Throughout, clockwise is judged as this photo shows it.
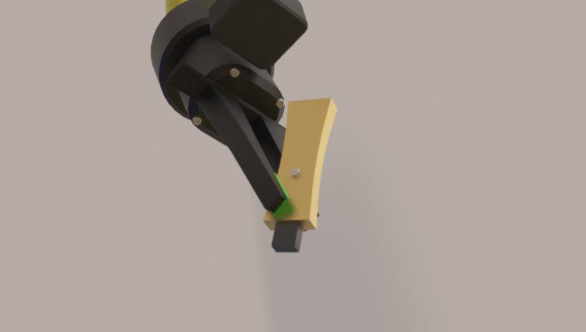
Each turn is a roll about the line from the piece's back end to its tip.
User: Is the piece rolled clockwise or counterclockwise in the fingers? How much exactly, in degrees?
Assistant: Clockwise, 27°
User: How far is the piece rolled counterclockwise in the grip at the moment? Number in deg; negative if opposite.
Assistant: -27
